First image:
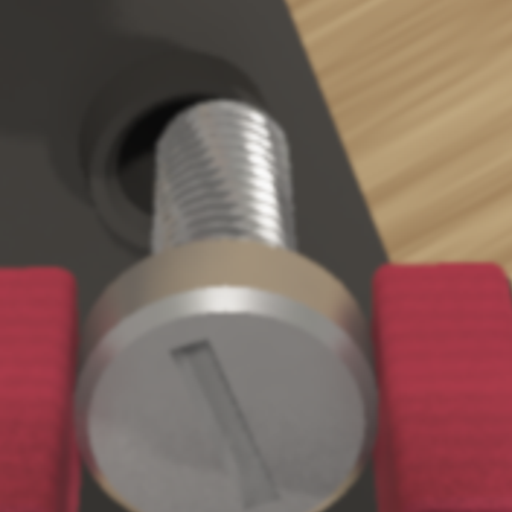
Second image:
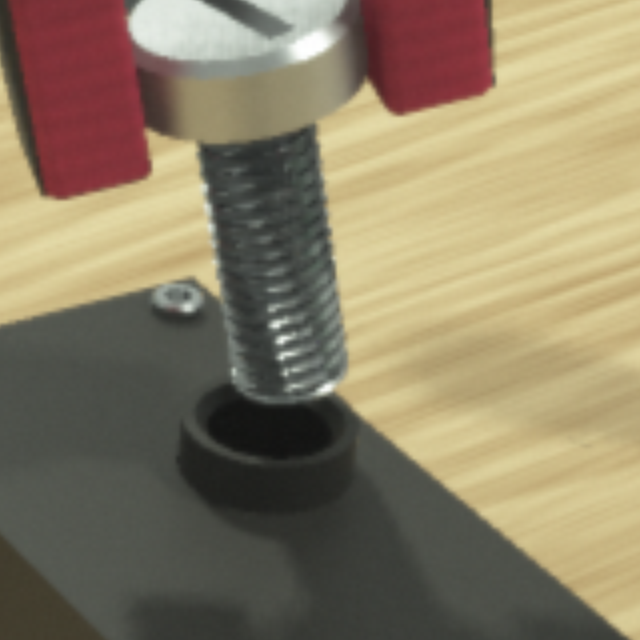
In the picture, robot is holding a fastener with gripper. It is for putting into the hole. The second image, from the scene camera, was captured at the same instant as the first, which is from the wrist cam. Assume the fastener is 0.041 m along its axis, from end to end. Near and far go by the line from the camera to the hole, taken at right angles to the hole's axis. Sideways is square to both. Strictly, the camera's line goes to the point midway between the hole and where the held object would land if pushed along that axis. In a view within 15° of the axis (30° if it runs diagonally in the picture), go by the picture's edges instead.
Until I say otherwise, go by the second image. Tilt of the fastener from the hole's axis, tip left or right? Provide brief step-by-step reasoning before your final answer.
Tip at (291, 375)
30 mm back along its center line: (252, 111)
If it were straight, that would be at (322, 105)
The difference has a component of 68.4 px left
At about 10.54 px/mm, that's 68.4 / 10.54 = 6.5 mm
Its rear end leans asin(6.5 / 30) = 13° that way, so its tip points right
Answer: Right

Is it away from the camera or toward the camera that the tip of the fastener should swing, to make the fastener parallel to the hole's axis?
Toward

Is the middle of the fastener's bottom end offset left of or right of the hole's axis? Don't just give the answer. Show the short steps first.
Tip at (291, 375), hole at (270, 418)
Gap along the axis ≈ 3.2 mm
Pushed straight in, it lands at (288, 403)
Its miss has a component of 16.7 px right
Scale that way ≈ 9.96 px/mm
Offset = 16.7 / 9.96 = 1.7 mm
Answer: Right

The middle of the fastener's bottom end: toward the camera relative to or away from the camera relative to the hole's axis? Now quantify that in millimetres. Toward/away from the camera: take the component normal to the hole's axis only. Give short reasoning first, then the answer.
The second image: tip at (291, 375), hole at (270, 418)
The first image: tip at (222, 156), hole at (187, 168)
Let g be the gap along the axis, d the offset away from the second image's camera, and s the offset to the right in the second image
s ≈ 1.7 mm
In the second image it looks 4.5 mm out along the axis: 0.85 g + 0.52 d = 4.5
In the first image it looks 0.3 mm out along the axis: 0.54 g - 0.68 d + 0.49 s = 0.3
Solving: g = 3.2 mm, d = 3.4 mm
Answer: Away, 3.4 mm

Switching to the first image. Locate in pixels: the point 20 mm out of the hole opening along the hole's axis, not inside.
(238, 287)

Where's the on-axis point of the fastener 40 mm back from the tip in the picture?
(226, 419)

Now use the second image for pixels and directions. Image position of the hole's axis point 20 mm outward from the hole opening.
(289, 242)

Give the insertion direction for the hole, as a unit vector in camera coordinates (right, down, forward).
[-0.02, 0.81, 0.59]

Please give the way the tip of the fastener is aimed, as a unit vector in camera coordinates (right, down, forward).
[0.20, 0.79, 0.59]

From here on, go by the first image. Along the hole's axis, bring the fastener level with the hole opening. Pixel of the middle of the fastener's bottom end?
(214, 139)

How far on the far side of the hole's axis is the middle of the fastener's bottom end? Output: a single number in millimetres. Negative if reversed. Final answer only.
-1.6

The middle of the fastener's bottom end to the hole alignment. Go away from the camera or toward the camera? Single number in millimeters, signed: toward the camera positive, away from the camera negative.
-1.6

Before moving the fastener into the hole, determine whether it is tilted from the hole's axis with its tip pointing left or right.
Right

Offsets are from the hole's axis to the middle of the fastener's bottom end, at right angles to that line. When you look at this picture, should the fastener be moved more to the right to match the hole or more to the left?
left

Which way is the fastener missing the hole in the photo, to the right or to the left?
It's missing it to the right.
